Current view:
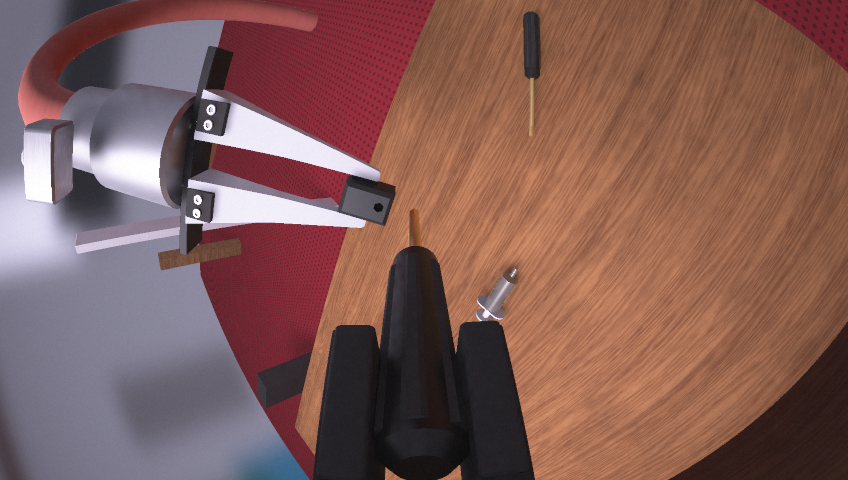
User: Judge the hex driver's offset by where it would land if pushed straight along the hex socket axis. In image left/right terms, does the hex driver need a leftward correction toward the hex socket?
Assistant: Yes

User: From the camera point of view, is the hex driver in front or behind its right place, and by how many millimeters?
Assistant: Behind, 1.9 mm

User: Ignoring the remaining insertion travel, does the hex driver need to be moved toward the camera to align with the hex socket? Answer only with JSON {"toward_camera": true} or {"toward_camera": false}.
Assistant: {"toward_camera": true}

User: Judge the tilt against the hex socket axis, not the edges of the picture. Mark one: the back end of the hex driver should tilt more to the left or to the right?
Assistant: right

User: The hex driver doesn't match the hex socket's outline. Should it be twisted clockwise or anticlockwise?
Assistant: clockwise

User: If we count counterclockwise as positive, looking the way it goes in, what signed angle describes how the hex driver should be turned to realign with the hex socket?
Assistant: -20°
